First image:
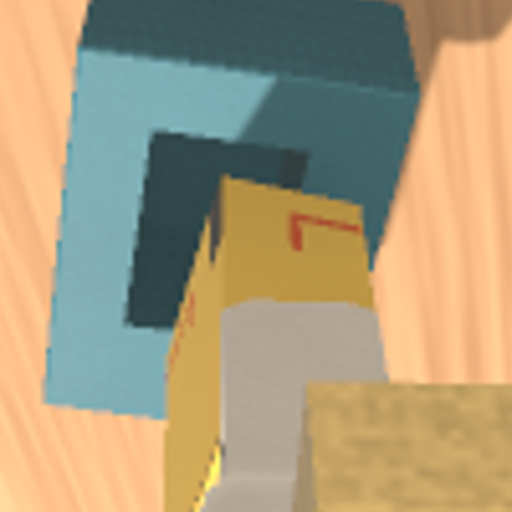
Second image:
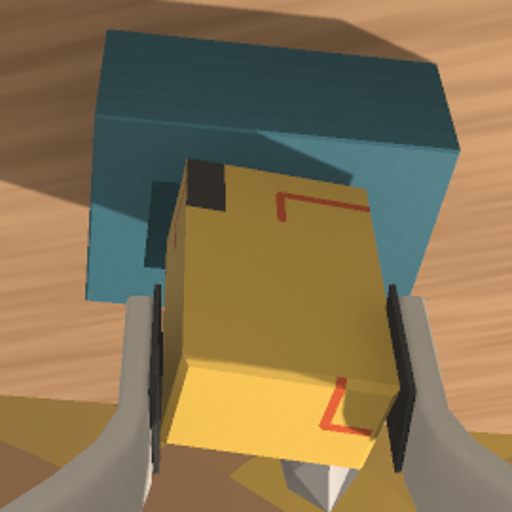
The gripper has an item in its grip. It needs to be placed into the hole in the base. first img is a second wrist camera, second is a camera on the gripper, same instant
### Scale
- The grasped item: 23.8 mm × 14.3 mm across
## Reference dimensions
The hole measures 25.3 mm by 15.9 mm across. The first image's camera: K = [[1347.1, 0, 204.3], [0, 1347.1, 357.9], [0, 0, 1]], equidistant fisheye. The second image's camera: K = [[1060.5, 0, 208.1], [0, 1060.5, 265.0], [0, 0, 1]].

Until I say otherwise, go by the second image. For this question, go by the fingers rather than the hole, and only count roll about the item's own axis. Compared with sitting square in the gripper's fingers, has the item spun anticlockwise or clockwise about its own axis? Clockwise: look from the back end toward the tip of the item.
clockwise
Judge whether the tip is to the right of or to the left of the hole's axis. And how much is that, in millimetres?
right, 3 mm
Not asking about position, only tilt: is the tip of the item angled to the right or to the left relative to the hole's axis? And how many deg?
0°
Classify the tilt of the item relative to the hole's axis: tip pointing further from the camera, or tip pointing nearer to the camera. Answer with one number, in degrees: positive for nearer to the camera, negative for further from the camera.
-2
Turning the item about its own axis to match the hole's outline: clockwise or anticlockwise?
anticlockwise
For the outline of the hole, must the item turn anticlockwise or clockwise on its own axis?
anticlockwise
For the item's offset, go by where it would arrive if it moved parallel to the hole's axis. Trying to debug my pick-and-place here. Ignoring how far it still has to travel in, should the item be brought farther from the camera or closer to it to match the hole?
Farther
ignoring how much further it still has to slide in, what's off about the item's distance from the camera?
it's too close
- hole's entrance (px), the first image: x=212, y=242
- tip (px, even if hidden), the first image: x=259, y=277
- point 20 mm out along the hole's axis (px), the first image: x=206, y=369
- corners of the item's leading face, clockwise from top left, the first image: x=227, y=180, x=348, y=205, x=287, y=364, x=177, y=343
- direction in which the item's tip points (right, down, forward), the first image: [0.00, -0.66, 0.75]
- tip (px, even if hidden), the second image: x=264, y=212
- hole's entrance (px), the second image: x=239, y=233
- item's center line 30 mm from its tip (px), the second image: x=274, y=377
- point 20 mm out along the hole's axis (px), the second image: x=241, y=340
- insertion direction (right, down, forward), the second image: [0.00, -0.68, 0.73]
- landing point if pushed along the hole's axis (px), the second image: x=263, y=205
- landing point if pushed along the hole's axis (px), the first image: x=259, y=269
